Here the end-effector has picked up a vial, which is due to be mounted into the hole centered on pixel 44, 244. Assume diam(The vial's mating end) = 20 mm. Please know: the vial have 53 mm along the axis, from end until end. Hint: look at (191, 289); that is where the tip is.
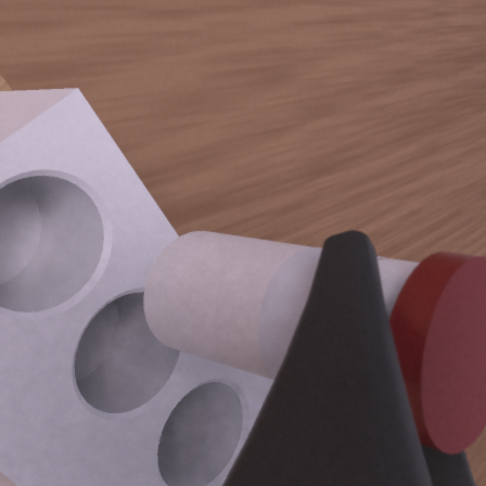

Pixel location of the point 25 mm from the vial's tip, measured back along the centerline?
(302, 314)
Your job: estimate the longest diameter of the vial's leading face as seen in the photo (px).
109 px
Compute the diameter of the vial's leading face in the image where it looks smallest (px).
83 px
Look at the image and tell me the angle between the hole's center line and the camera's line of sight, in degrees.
29°
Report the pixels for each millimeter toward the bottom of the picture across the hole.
6.0
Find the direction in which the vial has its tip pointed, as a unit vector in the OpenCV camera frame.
[-0.83, -0.06, 0.56]
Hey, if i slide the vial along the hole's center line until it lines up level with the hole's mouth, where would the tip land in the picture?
(115, 271)
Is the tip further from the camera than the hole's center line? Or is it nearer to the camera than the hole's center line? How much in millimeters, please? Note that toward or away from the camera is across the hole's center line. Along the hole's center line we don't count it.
Further, 14.9 mm
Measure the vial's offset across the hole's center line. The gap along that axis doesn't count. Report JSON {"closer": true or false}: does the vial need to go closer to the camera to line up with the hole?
{"closer": true}
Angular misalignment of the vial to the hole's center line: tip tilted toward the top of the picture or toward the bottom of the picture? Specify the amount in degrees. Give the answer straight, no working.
0°
